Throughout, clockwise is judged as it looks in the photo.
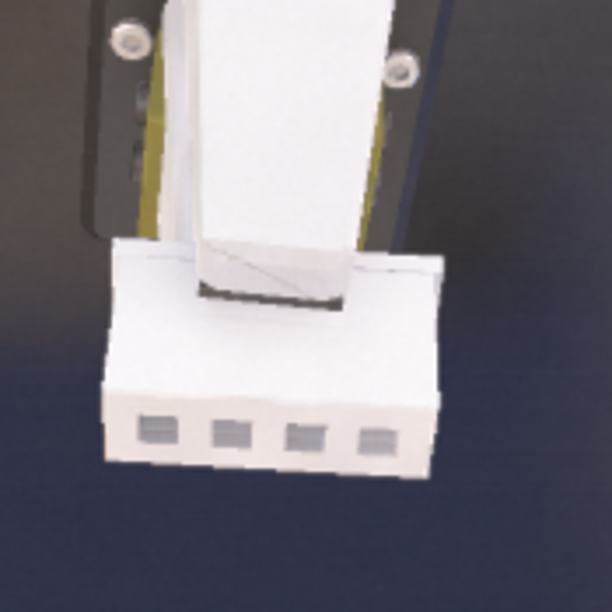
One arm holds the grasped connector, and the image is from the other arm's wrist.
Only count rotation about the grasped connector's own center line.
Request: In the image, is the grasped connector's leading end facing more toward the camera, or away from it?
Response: toward
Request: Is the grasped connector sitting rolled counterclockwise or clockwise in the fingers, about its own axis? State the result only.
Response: counterclockwise
